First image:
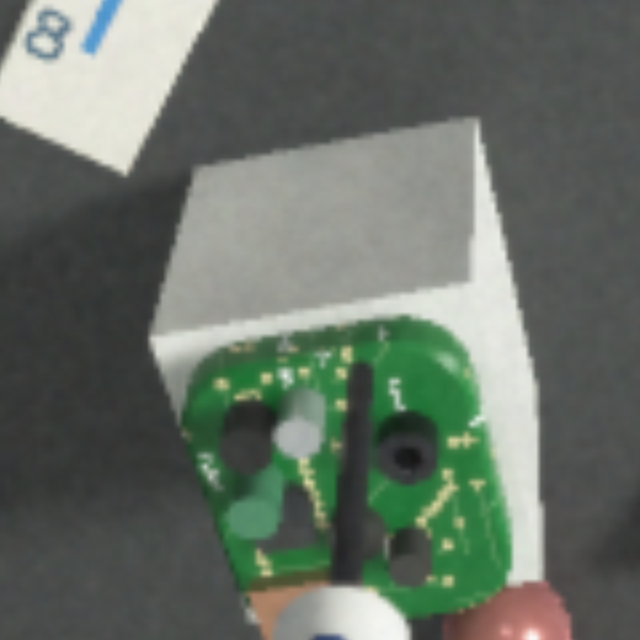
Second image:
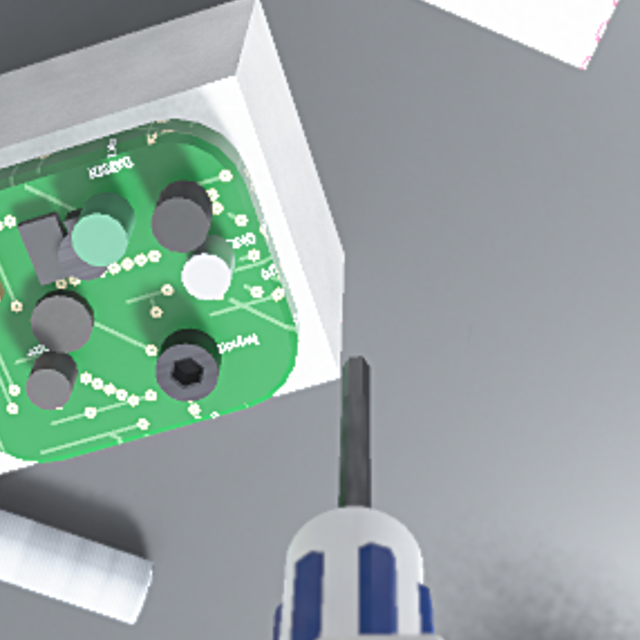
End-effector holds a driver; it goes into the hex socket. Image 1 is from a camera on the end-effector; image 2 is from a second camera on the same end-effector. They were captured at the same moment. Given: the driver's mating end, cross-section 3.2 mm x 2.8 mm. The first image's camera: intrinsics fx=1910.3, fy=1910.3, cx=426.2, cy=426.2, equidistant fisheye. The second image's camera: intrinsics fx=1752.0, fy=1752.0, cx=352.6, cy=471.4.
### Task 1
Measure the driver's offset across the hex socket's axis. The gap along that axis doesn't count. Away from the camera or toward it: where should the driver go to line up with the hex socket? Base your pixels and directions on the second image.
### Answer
Away from it

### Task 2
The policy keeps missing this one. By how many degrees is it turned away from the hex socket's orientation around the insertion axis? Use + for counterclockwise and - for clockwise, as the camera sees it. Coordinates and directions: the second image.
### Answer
-15.1°

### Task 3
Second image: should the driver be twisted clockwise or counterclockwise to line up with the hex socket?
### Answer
counterclockwise

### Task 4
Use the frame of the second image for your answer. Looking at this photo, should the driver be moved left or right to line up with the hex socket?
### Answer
It should be moved left.

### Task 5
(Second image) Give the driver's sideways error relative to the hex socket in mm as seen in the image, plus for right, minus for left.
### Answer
+19.4 mm
